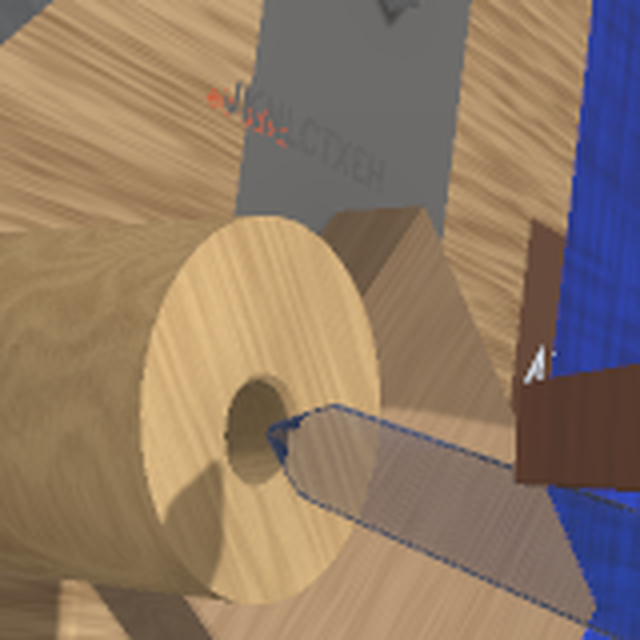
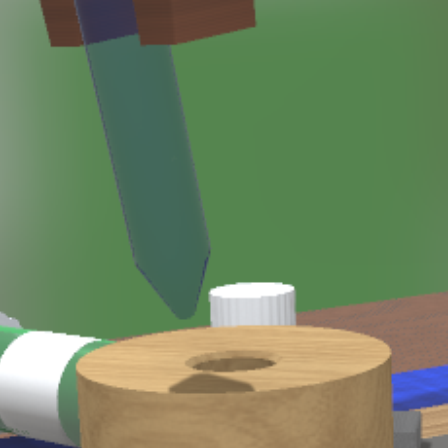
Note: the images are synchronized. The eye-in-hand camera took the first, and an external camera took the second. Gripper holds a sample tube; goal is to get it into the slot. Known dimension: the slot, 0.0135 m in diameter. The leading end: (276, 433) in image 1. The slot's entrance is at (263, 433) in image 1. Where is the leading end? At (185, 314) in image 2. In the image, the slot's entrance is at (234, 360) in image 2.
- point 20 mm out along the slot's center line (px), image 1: (395, 439)
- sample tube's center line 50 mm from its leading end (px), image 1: (579, 555)
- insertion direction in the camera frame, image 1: [-0.79, -0.04, 0.61]
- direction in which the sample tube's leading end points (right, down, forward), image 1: [-0.56, -0.23, 0.79]
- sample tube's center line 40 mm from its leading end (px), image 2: (132, 70)
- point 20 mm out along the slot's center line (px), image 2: (227, 233)
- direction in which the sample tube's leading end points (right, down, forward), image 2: [0.18, 0.85, 0.50]
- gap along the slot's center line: 8.6 mm
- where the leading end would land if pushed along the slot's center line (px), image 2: (188, 369)
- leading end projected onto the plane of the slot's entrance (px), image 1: (221, 431)
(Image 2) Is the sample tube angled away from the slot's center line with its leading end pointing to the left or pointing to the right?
right
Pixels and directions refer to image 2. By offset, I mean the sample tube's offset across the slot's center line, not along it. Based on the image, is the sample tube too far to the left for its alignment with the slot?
Yes
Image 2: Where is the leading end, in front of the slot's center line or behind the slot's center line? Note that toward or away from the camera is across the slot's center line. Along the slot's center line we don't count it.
in front
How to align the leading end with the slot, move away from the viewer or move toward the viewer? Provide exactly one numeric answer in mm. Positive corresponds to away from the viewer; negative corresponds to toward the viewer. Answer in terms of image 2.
4.4
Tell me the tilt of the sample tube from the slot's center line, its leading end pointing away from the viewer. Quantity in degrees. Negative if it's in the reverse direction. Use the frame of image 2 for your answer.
19
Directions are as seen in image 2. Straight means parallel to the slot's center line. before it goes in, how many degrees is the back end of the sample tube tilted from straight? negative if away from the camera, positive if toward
+19°
